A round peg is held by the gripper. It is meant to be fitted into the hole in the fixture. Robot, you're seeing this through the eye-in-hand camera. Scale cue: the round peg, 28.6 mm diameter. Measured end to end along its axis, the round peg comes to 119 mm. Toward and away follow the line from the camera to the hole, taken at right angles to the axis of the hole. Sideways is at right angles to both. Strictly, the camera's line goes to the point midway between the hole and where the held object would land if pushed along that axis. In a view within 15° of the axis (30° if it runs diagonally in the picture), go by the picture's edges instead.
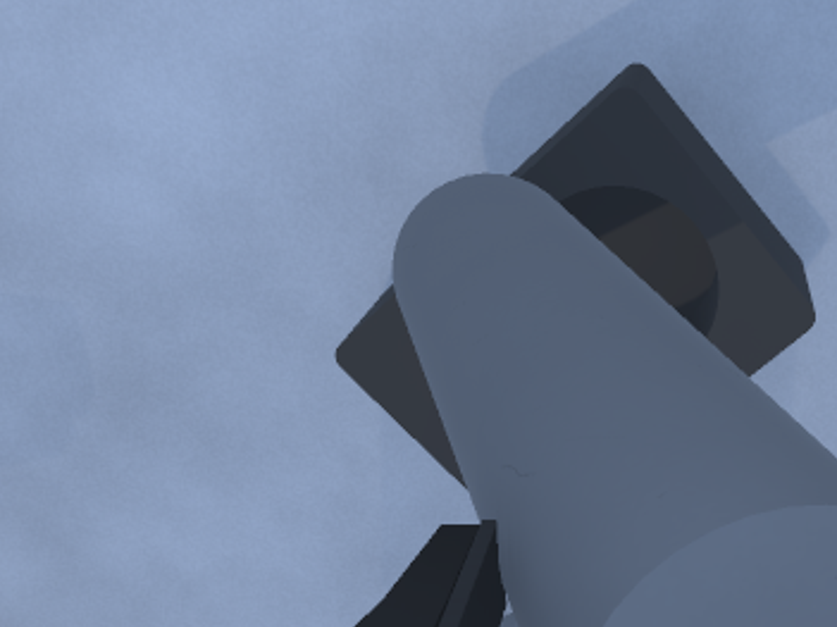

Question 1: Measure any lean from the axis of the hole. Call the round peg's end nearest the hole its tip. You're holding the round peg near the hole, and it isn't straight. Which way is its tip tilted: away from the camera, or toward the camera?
away
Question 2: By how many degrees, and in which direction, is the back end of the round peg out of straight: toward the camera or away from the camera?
9°, toward the camera
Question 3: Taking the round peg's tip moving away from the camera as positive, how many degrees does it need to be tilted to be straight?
-9°
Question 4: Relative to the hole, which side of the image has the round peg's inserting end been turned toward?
Left
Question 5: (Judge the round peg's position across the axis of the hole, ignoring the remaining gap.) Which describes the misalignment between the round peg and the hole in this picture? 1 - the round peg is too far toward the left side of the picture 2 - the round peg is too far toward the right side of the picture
1
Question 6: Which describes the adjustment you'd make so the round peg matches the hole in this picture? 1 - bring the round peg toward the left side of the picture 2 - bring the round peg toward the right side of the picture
2
